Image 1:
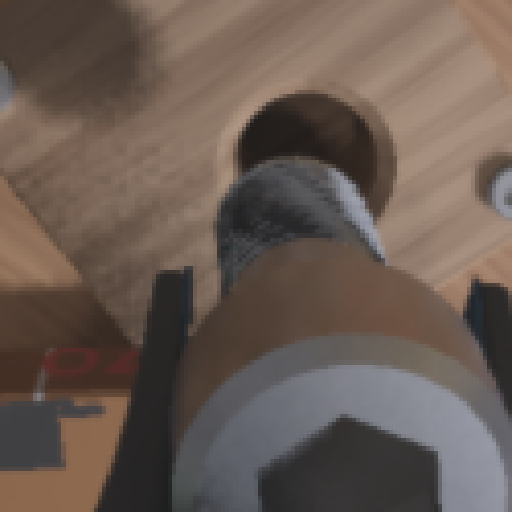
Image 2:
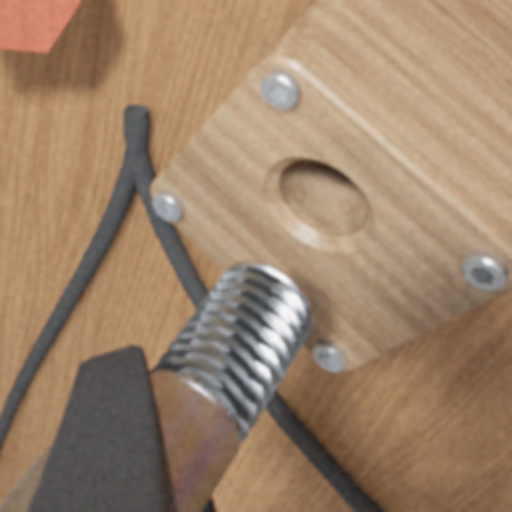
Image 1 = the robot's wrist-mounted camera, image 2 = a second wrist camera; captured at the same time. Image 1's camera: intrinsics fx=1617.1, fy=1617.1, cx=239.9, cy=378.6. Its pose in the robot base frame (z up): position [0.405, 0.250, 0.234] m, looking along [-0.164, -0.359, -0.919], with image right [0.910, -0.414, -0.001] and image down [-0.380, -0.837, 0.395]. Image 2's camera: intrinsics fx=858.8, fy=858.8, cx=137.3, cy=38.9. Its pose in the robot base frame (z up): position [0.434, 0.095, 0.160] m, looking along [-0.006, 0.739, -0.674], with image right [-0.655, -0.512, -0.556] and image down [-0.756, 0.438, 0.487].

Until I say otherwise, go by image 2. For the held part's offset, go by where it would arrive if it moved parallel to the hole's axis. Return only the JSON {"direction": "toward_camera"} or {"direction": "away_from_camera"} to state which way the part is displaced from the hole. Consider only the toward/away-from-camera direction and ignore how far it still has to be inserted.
{"direction": "away_from_camera"}
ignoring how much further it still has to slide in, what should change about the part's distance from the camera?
make it closer
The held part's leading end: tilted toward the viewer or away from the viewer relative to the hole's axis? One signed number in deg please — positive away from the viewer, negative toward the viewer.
3
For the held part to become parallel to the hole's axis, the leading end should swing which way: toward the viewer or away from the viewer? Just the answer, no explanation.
toward
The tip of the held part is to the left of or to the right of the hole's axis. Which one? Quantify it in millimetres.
1.7 mm right
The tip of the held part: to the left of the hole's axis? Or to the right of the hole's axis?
right
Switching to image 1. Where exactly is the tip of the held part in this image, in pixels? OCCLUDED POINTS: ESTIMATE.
(292, 228)
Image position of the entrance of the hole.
(306, 168)
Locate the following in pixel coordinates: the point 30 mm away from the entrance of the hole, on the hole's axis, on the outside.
(317, 254)
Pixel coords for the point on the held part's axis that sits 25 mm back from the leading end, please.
(312, 324)
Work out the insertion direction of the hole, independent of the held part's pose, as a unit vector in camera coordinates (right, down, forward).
[0.00, -0.39, 0.92]
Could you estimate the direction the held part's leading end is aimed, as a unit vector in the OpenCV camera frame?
[-0.04, -0.42, 0.91]
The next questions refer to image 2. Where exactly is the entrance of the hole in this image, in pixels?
(317, 205)
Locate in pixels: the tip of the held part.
(268, 299)
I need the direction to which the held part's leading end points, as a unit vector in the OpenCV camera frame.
[0.55, -0.45, 0.70]
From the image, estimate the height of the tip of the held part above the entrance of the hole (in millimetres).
20.7
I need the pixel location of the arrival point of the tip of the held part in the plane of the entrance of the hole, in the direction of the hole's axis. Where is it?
(323, 216)
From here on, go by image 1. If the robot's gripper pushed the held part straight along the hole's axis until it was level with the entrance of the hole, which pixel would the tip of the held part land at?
(286, 171)
